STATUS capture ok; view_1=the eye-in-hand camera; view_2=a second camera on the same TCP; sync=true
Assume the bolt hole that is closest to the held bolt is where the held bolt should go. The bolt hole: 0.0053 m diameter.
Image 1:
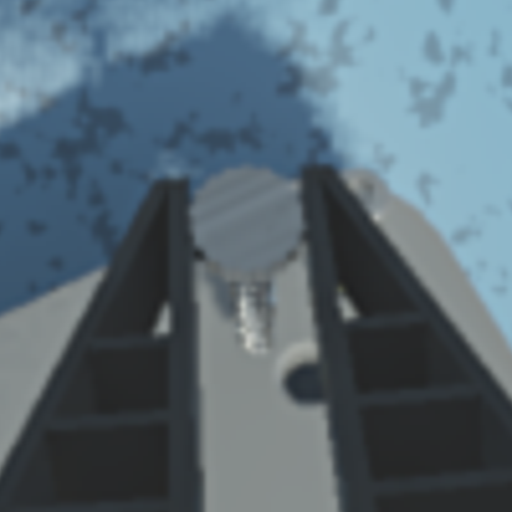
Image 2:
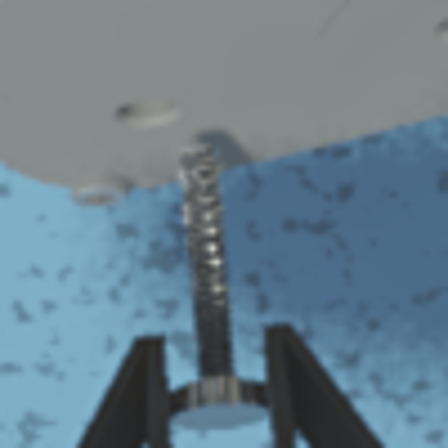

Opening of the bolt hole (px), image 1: (308, 374)
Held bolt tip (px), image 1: (256, 333)
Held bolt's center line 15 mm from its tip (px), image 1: (251, 274)
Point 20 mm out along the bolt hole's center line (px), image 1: (302, 292)
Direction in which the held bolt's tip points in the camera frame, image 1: [0.03, 0.51, 0.86]
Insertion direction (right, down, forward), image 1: [0.05, 0.54, 0.84]
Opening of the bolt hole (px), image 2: (148, 113)
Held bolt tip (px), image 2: (198, 152)
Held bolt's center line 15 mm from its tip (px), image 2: (210, 294)
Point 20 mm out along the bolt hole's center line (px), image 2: (166, 307)
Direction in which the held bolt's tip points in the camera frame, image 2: [-0.08, -0.91, 0.40]
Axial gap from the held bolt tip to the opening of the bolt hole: 3 mm
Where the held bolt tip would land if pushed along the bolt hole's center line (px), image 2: (195, 121)
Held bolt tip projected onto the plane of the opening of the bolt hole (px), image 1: (258, 346)
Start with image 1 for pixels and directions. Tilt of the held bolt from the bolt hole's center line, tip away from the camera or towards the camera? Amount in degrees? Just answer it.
2° away
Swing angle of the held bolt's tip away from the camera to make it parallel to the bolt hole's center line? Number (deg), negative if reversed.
-2
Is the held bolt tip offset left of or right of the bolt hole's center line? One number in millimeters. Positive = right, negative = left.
-5
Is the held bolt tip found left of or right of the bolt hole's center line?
Left
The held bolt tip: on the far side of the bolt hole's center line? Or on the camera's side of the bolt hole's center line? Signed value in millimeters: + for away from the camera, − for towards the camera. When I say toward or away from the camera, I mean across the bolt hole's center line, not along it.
3
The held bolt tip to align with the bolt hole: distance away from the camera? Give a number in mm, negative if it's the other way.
-3
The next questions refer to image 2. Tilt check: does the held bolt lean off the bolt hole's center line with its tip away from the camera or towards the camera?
Away
